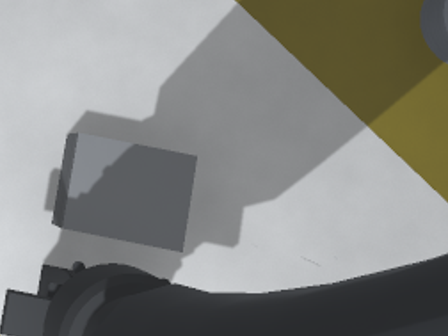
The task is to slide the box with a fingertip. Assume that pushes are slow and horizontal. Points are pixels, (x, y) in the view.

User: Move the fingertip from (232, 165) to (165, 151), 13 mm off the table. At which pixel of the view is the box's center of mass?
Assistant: (122, 190)

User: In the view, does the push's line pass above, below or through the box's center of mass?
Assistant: Above it

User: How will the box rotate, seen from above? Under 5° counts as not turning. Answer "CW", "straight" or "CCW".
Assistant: CCW
